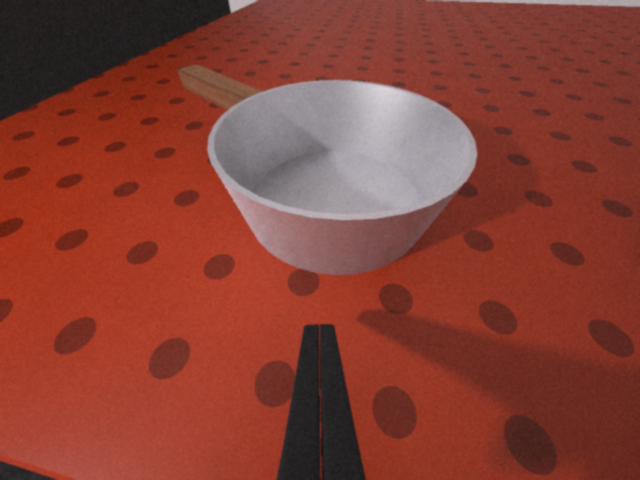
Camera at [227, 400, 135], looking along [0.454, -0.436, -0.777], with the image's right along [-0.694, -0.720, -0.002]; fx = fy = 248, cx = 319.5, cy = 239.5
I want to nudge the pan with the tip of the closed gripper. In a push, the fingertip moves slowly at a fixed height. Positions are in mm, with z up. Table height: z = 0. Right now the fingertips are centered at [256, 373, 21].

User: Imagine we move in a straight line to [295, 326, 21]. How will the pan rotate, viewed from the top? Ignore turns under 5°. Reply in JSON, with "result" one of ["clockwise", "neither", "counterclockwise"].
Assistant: {"result": "neither"}

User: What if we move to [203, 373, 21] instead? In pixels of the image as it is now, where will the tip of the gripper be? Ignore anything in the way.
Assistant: [421, 434]
